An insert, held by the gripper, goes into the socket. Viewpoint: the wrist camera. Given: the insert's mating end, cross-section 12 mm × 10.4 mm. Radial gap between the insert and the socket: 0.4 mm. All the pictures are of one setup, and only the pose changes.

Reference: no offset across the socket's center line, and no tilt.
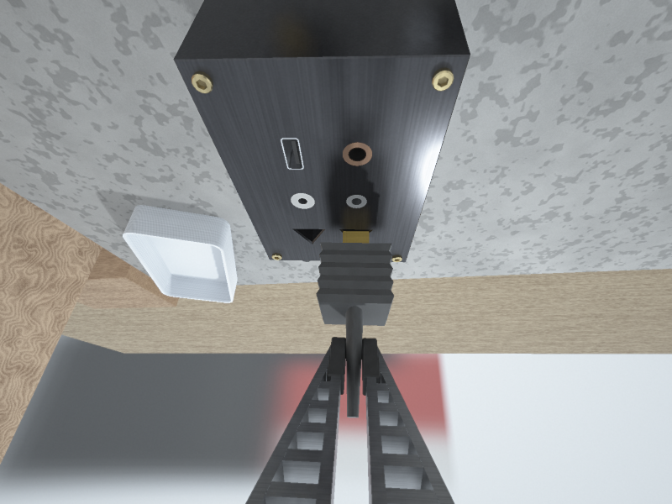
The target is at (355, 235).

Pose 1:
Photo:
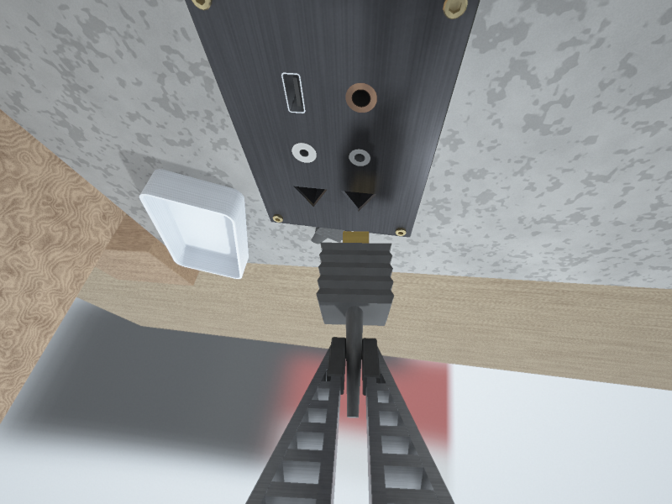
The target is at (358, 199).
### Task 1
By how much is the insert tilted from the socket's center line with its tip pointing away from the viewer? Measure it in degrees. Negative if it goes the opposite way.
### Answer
0.7
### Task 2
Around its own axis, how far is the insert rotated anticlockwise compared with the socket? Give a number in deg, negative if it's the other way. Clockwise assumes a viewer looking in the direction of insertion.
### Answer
0.0
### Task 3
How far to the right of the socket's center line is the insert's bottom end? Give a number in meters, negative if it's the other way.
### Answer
0.001
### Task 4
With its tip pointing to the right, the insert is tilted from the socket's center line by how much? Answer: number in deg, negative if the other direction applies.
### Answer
-6.8
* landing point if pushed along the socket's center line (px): (358, 216)

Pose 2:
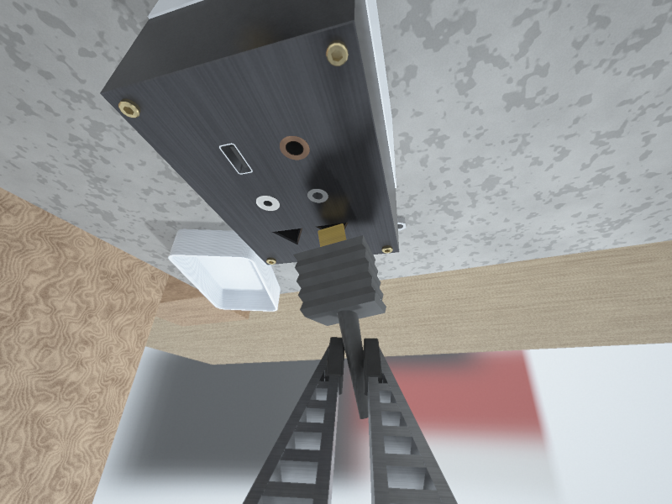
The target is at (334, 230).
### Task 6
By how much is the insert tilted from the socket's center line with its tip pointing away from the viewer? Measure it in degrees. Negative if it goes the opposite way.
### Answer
-6.5
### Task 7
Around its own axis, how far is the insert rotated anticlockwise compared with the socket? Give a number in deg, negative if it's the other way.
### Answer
1.4
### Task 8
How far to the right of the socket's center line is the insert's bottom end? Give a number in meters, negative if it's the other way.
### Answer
-0.001
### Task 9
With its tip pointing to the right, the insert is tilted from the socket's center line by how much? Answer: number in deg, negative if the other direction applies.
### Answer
-12.2
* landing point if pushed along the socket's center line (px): (332, 226)

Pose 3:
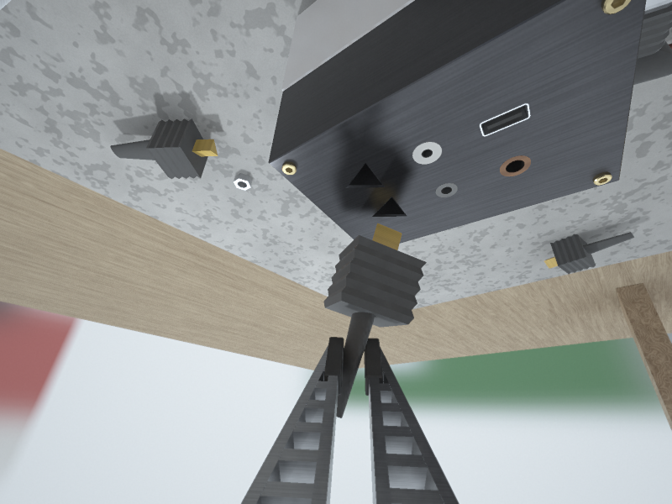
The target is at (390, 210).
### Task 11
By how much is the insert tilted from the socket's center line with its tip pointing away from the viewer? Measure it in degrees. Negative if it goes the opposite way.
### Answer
-7.4
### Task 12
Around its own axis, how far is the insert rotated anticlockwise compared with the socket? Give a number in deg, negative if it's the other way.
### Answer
38.8
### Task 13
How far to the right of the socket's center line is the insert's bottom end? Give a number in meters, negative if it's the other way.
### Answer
-0.002
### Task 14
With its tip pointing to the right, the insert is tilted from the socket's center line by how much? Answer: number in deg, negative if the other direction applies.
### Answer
16.0
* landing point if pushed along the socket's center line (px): (386, 219)

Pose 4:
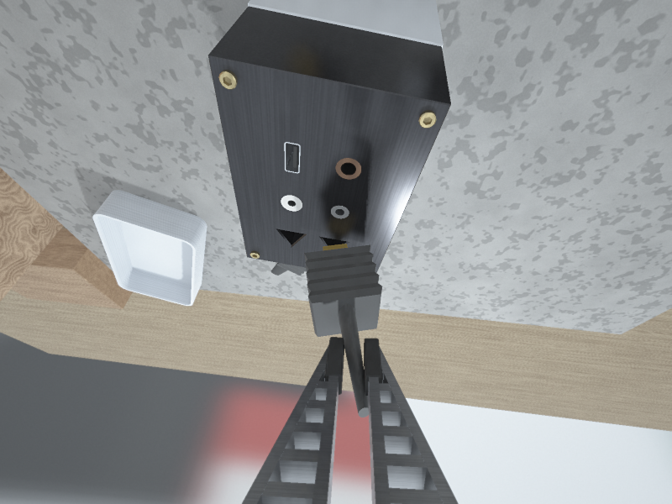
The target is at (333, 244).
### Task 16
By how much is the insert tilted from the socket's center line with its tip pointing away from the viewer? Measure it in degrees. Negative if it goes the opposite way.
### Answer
7.8
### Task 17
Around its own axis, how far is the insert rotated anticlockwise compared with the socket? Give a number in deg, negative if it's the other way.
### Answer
9.4
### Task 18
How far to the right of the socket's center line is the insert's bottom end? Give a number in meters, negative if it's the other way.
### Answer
0.001
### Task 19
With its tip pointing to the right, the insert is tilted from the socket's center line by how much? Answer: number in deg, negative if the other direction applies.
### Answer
-13.9
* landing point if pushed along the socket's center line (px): (336, 242)

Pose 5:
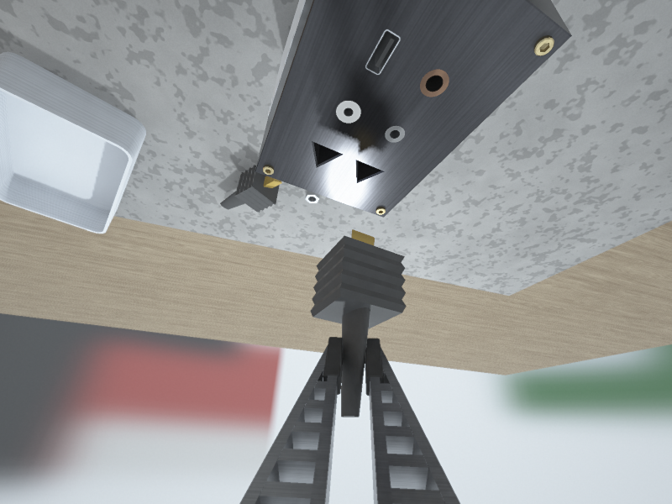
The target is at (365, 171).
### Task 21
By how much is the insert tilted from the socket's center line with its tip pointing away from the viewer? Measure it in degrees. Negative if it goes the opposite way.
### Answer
0.9
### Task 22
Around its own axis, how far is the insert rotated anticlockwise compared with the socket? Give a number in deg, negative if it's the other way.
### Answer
-0.2
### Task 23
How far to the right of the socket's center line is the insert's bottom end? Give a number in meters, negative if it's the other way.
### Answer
-0.002
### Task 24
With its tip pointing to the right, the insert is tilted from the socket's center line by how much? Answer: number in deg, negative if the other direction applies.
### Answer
1.6
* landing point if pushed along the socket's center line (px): (360, 191)
